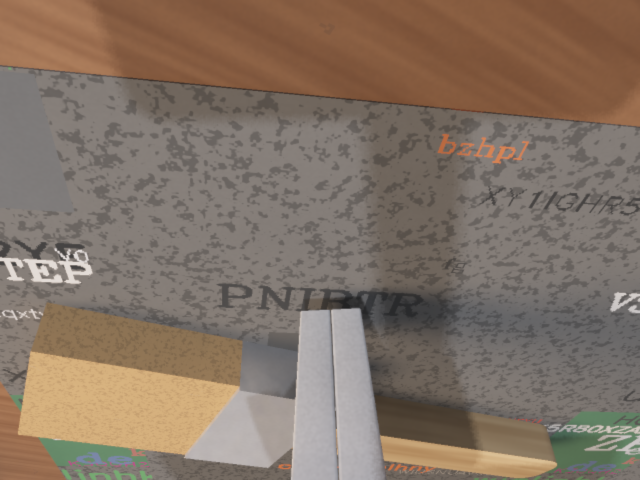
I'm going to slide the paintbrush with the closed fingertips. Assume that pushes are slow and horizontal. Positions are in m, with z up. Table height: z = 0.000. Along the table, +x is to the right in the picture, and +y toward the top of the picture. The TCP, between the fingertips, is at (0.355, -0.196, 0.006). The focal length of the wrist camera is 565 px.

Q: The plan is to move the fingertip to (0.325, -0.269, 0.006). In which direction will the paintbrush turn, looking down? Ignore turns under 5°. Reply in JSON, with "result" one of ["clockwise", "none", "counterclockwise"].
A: {"result": "counterclockwise"}
